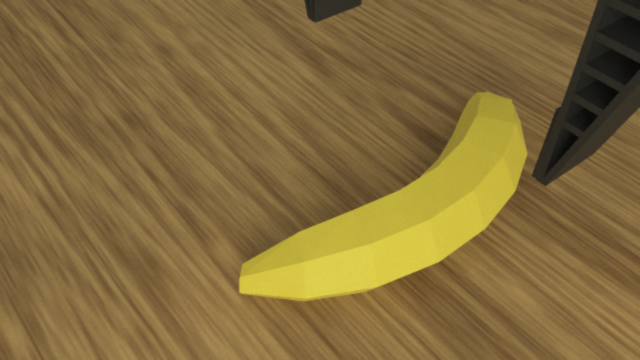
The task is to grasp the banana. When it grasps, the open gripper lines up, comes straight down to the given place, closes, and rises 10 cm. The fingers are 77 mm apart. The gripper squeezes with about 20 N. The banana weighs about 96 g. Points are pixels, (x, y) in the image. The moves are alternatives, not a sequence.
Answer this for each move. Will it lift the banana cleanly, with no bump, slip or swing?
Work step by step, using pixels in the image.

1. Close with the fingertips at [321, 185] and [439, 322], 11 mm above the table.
Way in: clear.
The fingers overlap it by 18 mm from their tips.
Width at the pads: 35 mm
Once gripped, the pads press on it about 5° from head-on.
Weight: about 96 g
Center of mass: [431, 195], 38 mm horizontally from the middle of where it's gripped
The pads can hold that.
Answer: Yes

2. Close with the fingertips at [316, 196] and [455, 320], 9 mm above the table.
Way in: clear.
The fingers overlap it by 21 mm from their tips.
Width at the pads: 38 mm
Once gripped, the pads press on it head-on.
Weight: about 96 g
Center of mass: [431, 195], 36 mm horizontally from the middle of where it's gripped
The pads can hold that.
Answer: Yes

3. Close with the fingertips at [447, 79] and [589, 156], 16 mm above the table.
Way in: clear.
The fingers overlap it by 9 mm from their tips.
They meet a corner or a slope.
That's too steep for friction to hold.
Answer: No

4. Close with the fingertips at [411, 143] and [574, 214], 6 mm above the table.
Way in: clear.
The fingers overlap it by 24 mm from their tips.
Width at the pads: 35 mm
Once gripped, the pads press on it head-on.
Weight: about 96 g
Center of mass: [431, 195], 34 mm horizontally from the middle of where it's gripped
The pads can hold that.
Answer: Yes

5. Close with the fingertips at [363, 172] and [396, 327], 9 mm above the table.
Way in: clear.
The fingers overlap it by 21 mm from their tips.
Width at the pads: 41 mm
Once gripped, the pads press on it about 5° from head-on.
Weight: about 96 g
Center of mass: [431, 195], 34 mm horizontally from the middle of where it's gripped
The pads can hold that.
Answer: Yes

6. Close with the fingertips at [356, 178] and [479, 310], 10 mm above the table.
Way in: clear.
The fingers overlap it by 20 mm from their tips.
Width at the pads: 35 mm
Once gripped, the pads press on it head-on.
Weight: about 96 g
Center of mass: [431, 195], 22 mm horizontally from the middle of where it's gripped
The pads can hold that.
Answer: Yes
